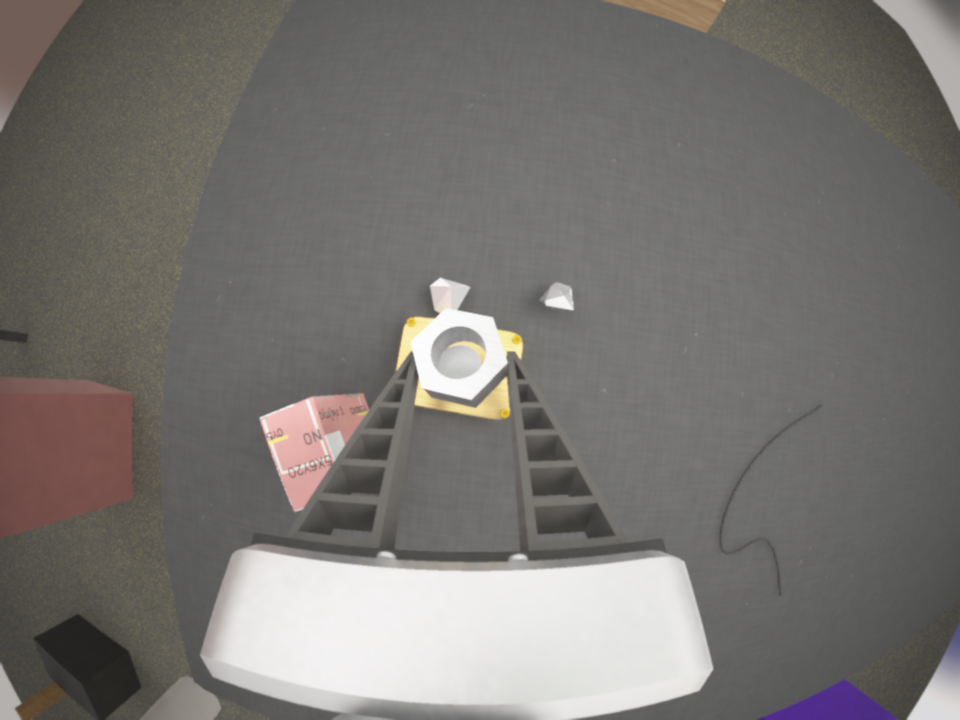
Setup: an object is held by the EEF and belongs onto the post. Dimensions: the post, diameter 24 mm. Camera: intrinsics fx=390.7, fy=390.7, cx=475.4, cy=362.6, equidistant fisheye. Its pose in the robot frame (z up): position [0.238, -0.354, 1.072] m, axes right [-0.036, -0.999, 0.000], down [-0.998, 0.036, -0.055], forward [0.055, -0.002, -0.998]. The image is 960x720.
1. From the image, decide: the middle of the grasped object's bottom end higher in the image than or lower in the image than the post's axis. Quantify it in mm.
higher, 0.1 mm

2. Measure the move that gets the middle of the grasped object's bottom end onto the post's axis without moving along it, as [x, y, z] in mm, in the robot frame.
[0.0, 2.7, 0.0]

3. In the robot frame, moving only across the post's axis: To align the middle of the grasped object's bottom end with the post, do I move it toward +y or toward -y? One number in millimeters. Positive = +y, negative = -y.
2.7

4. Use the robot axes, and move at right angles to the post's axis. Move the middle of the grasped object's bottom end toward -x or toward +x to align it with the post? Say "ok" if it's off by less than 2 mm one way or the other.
ok

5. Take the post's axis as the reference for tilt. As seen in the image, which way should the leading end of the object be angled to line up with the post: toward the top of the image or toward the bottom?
top

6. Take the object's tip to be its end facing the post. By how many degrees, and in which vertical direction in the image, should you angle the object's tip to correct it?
14.1° up

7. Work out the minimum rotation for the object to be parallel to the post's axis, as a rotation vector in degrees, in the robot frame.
[5, -14, 0]

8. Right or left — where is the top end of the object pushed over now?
It is pushed over to the left.

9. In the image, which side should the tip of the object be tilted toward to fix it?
Left

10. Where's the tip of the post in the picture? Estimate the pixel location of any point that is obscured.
(459, 366)

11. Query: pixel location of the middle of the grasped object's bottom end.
(463, 365)

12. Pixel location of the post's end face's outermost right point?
(480, 366)

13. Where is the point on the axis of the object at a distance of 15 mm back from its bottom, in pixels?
(459, 355)

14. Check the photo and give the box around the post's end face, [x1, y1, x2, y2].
[438, 346, 480, 387]

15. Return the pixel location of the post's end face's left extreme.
(438, 366)

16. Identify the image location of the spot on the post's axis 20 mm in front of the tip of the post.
(457, 364)

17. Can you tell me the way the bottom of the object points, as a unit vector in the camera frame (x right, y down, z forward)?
[0.09, 0.30, 0.95]

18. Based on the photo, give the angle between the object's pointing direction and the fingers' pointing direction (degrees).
54.0°

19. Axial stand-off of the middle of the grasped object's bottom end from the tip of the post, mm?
Hard to tell from nearly end-on: about 3 to 24 mm. A side view would settle it.

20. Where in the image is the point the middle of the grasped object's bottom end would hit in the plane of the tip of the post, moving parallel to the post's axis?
(464, 366)

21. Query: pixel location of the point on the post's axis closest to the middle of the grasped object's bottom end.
(458, 365)
